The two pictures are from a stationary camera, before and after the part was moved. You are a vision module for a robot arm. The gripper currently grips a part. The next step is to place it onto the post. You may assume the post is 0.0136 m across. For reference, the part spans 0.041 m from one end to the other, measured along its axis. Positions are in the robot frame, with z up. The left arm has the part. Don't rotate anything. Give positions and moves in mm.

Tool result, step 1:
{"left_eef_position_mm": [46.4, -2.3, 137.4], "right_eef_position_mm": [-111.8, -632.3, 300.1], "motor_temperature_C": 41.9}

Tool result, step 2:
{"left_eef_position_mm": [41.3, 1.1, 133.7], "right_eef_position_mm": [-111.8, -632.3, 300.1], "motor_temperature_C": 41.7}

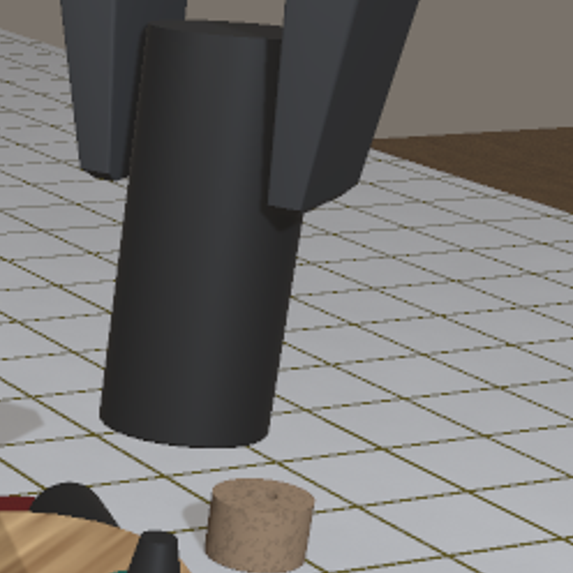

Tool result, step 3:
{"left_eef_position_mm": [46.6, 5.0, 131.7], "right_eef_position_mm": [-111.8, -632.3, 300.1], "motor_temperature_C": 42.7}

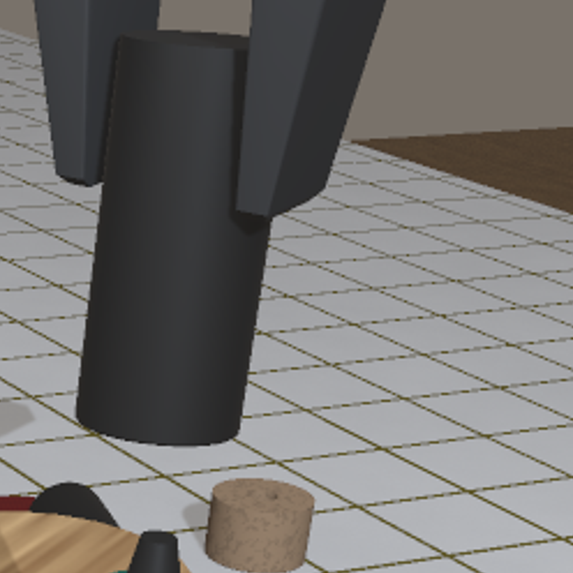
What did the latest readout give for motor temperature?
42.7 C
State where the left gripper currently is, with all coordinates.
[46.6, 5.0, 131.7]
